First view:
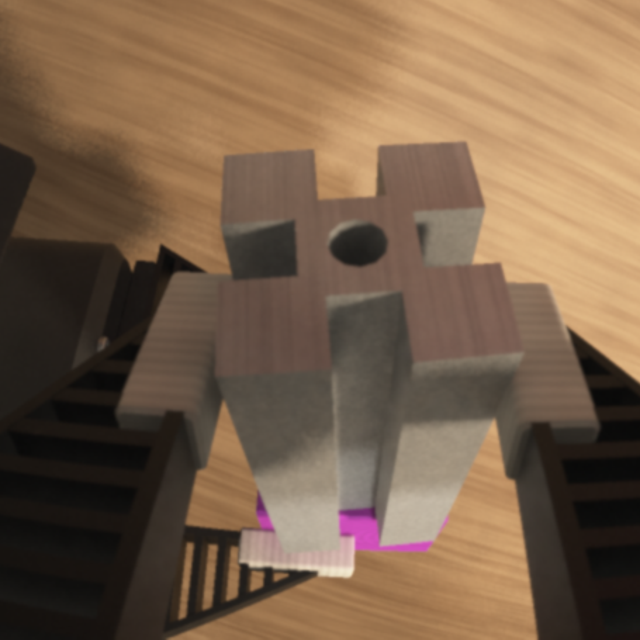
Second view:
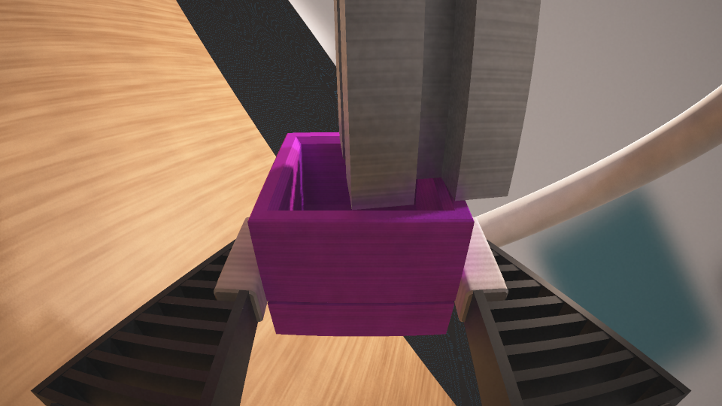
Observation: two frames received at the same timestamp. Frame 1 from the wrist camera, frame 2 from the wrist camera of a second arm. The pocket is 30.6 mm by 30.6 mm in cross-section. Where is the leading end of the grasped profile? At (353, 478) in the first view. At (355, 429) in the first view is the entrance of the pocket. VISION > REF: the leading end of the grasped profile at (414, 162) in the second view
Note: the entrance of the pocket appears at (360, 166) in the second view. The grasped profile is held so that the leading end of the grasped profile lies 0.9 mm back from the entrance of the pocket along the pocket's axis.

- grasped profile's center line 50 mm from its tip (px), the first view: (355, 366)
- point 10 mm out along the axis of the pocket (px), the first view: (357, 411)
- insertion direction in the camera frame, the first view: [-0.04, 0.59, 0.81]
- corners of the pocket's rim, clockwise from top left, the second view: (300, 138), (421, 138), (445, 205), (276, 205)
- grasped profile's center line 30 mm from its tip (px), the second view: (421, 20)
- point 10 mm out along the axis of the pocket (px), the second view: (360, 122)
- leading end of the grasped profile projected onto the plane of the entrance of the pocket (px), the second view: (414, 166)
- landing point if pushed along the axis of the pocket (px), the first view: (352, 479)
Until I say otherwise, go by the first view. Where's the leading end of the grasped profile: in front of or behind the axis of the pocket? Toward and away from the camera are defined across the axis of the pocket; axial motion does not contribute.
in front
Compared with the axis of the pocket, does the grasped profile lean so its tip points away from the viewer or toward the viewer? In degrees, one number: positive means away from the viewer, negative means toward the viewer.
-0.8
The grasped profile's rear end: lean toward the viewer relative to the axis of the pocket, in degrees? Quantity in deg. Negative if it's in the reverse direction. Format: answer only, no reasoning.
-0.8
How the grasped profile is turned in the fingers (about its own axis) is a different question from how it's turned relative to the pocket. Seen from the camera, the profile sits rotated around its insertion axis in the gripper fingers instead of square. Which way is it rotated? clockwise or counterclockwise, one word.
counterclockwise
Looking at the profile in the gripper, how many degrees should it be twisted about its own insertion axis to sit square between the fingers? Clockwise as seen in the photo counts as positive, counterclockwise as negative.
7.0°
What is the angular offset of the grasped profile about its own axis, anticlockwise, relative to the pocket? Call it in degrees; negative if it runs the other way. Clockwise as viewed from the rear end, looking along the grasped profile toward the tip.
7.0
